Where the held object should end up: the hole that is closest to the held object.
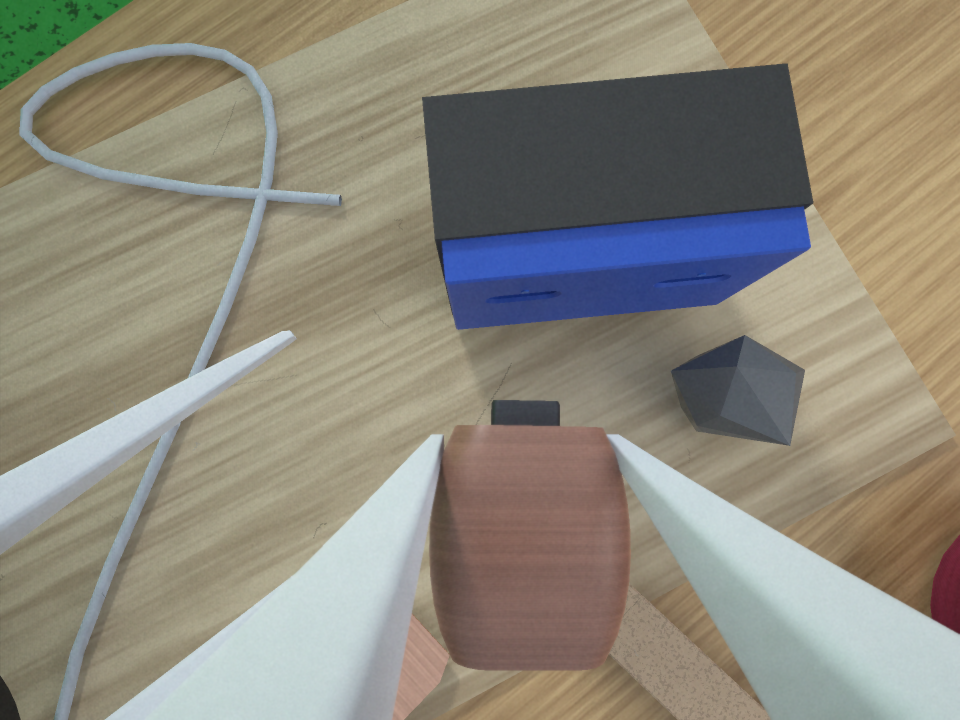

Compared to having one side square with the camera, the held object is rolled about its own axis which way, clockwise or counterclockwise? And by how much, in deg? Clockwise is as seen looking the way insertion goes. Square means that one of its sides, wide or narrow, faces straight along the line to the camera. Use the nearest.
Clockwise, 7 degrees
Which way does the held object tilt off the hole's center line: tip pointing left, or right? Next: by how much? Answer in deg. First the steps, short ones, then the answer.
Tip at (525, 400)
50 mm back along its center line: (524, 625)
If it were straight, that would be at (549, 624)
The difference has a component of 25.3 px left
At about 4.5 px/mm, that's 25.3 / 4.5 = 5.6 mm
Its tail end leans asin(5.6 / 50) = 6° that way, so its tip points right
Answer: Right, 6 degrees
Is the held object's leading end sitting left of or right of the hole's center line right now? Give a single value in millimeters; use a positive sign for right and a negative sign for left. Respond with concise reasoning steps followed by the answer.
Tip at (525, 400), hole at (523, 297)
Gap along the axis ≈ 27.9 mm
Pushed straight in, it lands at (513, 285)
Its miss has a component of 8.7 px left
Scale that way ≈ 3.98 px/mm
Offset = 8.7 / 3.98 = 2.2 mm
Answer: -2.2
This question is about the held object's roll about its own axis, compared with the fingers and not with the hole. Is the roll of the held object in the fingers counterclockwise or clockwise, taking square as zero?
Clockwise
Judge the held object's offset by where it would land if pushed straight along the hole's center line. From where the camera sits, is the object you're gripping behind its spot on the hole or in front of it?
In front
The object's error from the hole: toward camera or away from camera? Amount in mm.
Toward camera, 13.2 mm.
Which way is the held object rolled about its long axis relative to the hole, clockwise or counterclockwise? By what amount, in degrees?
Clockwise, 3 degrees
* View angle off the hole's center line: 76 degrees
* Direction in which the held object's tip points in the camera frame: [0.02, -0.99, 0.14]
